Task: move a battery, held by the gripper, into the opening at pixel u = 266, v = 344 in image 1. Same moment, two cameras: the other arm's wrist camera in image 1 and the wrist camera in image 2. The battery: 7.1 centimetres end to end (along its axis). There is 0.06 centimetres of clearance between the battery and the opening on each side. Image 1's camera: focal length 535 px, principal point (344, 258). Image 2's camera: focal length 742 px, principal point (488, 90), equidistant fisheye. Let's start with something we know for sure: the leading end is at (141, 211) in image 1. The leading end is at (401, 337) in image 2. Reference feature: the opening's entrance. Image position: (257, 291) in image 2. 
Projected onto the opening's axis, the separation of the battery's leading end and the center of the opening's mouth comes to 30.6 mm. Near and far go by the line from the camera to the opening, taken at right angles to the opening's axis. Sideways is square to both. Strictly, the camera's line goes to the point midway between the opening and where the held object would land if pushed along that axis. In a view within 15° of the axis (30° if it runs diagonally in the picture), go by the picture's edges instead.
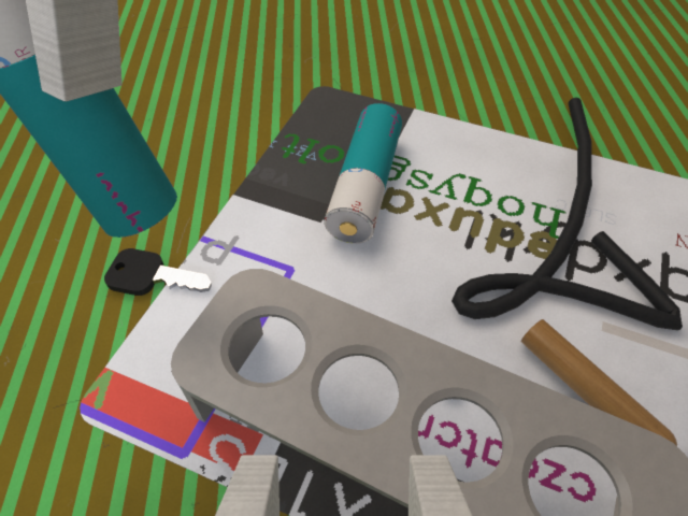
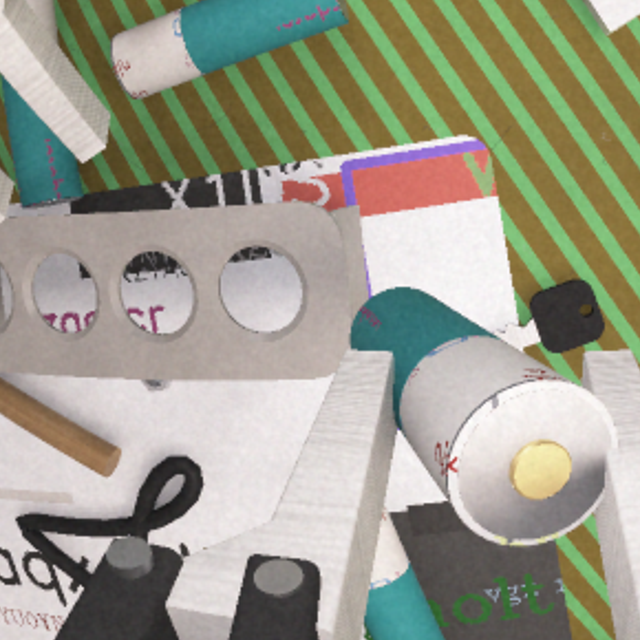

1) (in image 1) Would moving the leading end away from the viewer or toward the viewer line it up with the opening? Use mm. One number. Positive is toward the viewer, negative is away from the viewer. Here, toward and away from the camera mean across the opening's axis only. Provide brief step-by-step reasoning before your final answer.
Image 1: leading end at (141, 211), opening at (266, 344)
Image 2: leading end at (401, 337), opening at (257, 291)
Let g be the gap along the axis, d the offset away from image 1's camera, and s the offset to the right in image 1
s ≈ -20.5 mm
In image 1 it looks 41.9 mm out along the axis: 0.48 g + 0.87 d + 0.12 s = 41.9
In image 2 it looks -20.4 mm out along the axis: 0.35 g - 0.4 d + 0.85 s = -20.4
Solving: g = 30.5 mm, d = 34.1 mm
So: 34.1
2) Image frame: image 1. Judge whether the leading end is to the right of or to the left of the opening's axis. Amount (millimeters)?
20.5 mm left
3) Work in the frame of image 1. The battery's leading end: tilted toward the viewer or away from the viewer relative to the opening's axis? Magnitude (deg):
16° toward
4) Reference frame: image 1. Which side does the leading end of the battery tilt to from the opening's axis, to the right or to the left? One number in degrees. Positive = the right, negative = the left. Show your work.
Leading end at (141, 211)
50 mm back along its center line: (15, 25)
If it were straight, that would be at (66, 36)
The difference has a component of 51.9 px to the left
At about 5.42 px/mm, that's 51.9 / 5.42 = 9.6 mm
Its back end leans asin(9.6 / 50) = 11° that way, so its leading end points to the right
So: 11
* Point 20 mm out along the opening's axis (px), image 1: (258, 307)
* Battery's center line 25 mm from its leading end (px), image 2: (434, 369)
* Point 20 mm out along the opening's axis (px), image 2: (230, 305)
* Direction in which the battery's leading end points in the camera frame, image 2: [-0.33, 0.10, 0.94]
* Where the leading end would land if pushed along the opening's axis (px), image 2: (416, 308)
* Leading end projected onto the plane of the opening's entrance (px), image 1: (169, 277)
